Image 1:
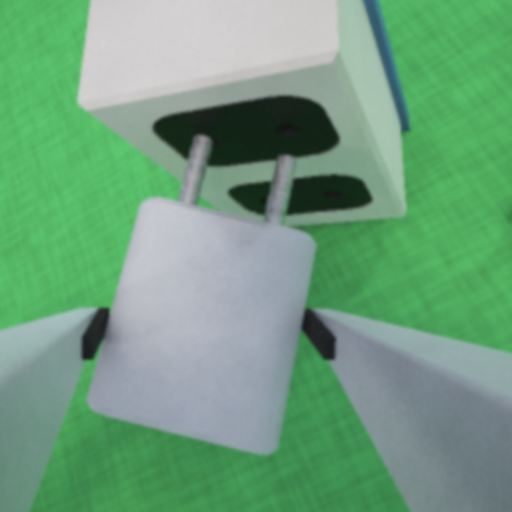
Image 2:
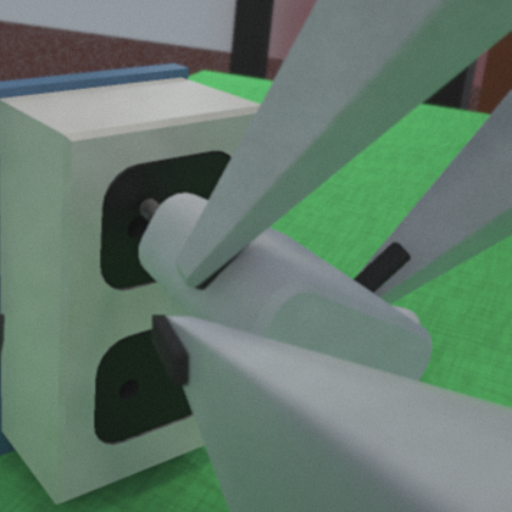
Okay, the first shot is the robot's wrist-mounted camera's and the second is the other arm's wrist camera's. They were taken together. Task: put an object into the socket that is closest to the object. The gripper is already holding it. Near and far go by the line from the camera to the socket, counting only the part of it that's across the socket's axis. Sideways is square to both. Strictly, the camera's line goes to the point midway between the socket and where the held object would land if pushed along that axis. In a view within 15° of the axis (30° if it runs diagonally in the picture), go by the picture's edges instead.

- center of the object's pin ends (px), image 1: (245, 147)
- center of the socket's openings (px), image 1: (246, 136)
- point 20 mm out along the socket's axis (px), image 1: (244, 221)
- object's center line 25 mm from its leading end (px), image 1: (220, 255)
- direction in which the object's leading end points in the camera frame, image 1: [0.23, -0.94, 0.25]
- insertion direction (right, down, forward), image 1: [0.05, -0.95, 0.32]
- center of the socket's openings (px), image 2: (171, 220)
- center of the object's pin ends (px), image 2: (180, 220)
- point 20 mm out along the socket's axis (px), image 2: (227, 253)
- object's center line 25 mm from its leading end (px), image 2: (235, 266)
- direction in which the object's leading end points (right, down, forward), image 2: [-0.32, -0.31, 0.90]
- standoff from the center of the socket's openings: 3.1 mm
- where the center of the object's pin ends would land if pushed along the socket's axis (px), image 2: (172, 216)
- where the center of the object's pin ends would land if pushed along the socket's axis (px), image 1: (245, 134)

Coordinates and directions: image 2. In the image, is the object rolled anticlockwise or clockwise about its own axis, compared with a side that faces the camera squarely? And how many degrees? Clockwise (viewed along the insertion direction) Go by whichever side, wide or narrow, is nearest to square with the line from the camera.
14° anticlockwise

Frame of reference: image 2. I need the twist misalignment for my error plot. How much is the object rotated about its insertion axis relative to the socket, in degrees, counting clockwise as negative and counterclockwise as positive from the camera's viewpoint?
-27°

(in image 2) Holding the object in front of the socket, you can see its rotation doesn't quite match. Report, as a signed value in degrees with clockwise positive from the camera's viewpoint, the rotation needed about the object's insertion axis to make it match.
-27 degrees

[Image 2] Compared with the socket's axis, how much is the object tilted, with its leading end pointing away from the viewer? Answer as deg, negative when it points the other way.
10

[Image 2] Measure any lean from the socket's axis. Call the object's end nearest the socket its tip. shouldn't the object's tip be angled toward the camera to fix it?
yes

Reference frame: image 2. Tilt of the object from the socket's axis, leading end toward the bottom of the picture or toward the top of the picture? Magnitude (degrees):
5° up

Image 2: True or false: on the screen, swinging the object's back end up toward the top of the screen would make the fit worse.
False

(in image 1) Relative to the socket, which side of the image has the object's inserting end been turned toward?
Right

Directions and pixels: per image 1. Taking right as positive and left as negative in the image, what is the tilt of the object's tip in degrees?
11°
